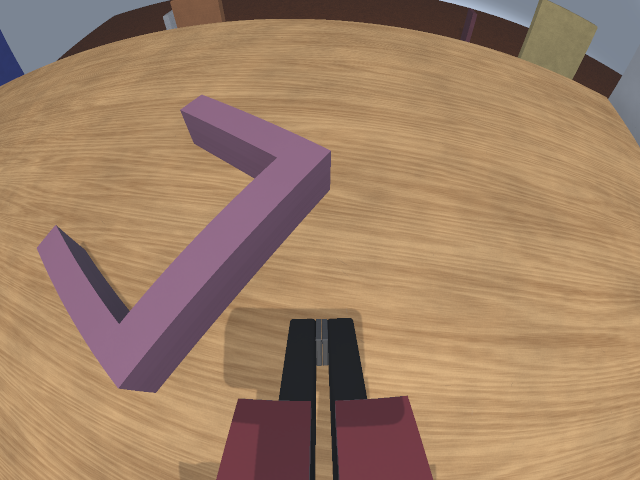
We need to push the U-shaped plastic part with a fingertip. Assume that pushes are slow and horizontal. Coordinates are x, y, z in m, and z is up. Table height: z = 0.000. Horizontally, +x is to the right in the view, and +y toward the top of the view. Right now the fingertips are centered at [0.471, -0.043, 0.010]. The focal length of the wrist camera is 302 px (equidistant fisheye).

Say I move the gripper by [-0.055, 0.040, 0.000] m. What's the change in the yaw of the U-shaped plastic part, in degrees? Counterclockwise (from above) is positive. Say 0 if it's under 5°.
0

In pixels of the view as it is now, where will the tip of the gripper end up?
[216, 252]

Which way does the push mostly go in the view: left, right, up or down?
left

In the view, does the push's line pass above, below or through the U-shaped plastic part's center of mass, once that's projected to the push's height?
Through it

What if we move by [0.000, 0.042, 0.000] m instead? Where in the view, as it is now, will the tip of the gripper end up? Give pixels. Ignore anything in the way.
[321, 249]

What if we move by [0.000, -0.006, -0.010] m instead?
[322, 347]
